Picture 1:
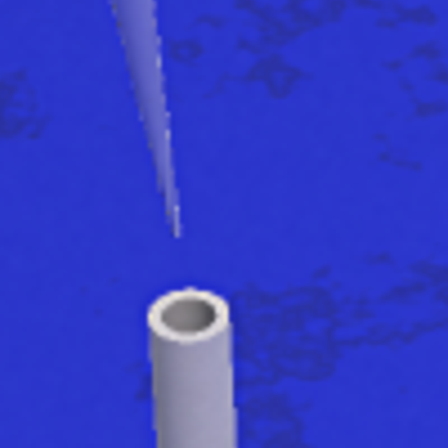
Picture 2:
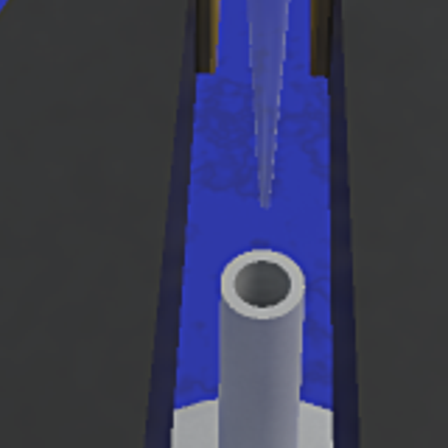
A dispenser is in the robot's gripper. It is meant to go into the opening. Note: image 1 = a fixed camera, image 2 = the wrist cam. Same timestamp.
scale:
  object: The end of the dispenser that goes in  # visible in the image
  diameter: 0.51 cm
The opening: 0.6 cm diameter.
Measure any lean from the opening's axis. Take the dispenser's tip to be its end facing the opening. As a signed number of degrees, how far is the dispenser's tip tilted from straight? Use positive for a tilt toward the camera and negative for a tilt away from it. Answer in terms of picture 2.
-6°

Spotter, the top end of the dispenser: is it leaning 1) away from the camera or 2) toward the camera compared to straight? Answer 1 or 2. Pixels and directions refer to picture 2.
2

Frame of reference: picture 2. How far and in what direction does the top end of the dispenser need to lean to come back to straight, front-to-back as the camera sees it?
6° away from the camera

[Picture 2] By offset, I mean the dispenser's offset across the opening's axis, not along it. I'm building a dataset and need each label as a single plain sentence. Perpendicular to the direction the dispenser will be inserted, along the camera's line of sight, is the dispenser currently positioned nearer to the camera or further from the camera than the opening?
It is positioned nearer to the camera.

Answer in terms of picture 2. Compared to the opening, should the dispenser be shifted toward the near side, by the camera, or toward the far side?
Toward the far side, 0.9 mm.

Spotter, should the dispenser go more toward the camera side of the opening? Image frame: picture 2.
No
